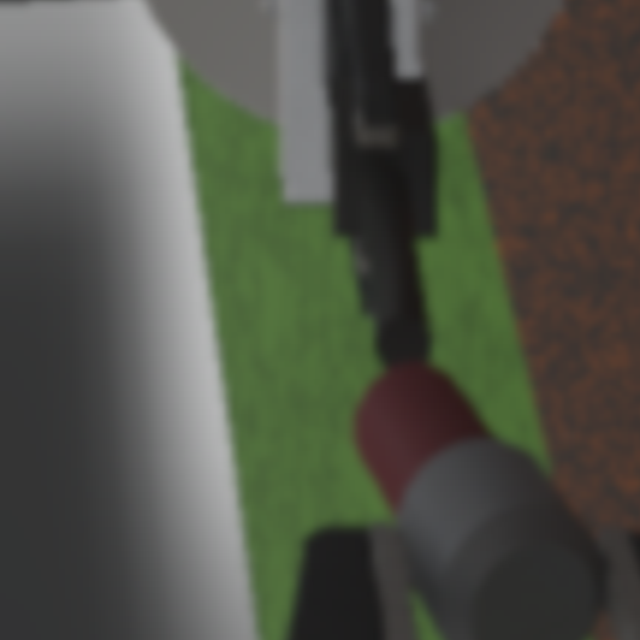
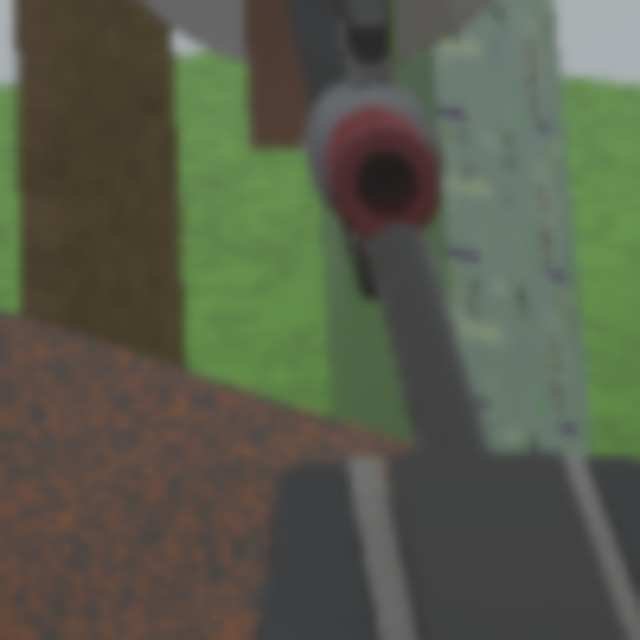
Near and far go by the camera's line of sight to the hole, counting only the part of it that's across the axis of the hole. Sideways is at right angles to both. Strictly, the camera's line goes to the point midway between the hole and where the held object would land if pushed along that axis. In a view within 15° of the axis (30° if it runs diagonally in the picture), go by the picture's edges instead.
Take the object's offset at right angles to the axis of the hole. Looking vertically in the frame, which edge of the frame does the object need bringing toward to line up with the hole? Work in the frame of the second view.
The top edge
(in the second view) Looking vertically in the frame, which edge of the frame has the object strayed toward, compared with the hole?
The bottom edge
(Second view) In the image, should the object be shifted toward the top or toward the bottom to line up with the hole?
Toward the top
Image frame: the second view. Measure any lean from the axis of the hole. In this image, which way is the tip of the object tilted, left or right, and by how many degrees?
Left, 3 degrees
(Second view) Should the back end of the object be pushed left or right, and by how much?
Left, 3°
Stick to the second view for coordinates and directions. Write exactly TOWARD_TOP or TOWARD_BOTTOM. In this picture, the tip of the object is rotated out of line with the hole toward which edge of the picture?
TOWARD_TOP
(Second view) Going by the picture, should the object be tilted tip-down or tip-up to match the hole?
tip-down
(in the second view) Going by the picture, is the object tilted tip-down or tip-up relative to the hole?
tip-up
